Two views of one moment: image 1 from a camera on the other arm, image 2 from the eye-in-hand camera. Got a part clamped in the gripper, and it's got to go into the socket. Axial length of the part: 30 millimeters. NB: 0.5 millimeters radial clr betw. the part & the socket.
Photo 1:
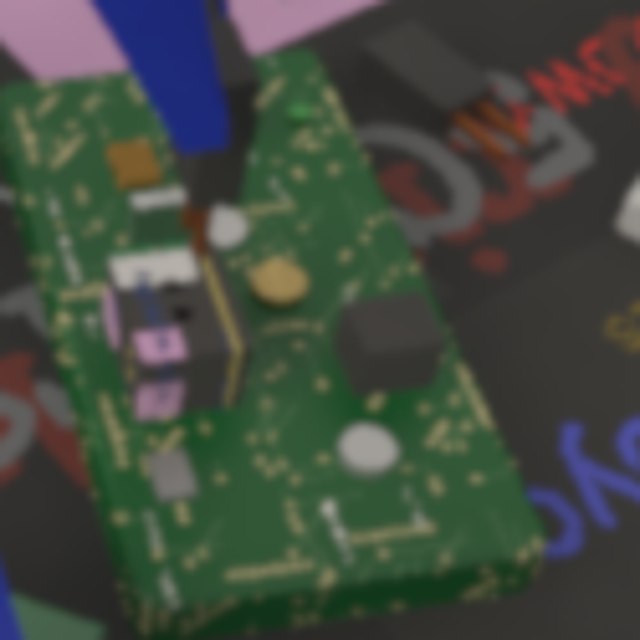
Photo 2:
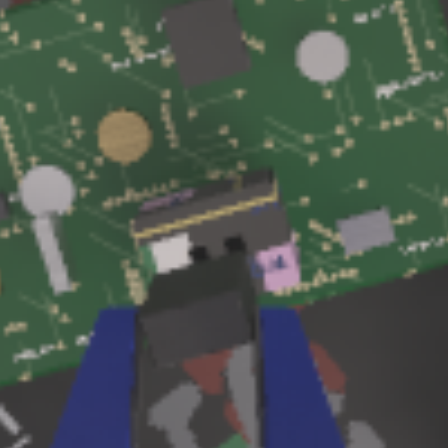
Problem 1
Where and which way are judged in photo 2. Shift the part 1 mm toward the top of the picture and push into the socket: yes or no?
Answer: No. That move goes the wrong way. Shift the part 1 mm toward the bottom of the picture. Then slide it straight in.
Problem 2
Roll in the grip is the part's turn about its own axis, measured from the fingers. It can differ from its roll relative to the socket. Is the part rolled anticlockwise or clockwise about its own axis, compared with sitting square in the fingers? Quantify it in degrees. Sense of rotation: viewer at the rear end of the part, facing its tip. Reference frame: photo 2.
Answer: Anticlockwise, 17 deg
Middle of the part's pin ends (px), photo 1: [193, 240]
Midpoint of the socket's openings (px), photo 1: [179, 298]
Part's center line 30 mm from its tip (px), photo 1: [221, 51]
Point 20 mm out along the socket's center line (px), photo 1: [196, 186]
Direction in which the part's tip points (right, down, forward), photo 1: [0.03, 0.64, 0.76]
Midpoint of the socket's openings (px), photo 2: [216, 251]
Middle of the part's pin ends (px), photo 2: [210, 264]
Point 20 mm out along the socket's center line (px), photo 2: [208, 288]
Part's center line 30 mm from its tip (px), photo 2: [195, 329]
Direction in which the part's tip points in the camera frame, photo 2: [0.06, -0.16, 0.99]
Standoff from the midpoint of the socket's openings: 11 mm
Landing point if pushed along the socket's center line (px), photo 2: [214, 246]
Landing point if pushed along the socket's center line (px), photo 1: [185, 297]
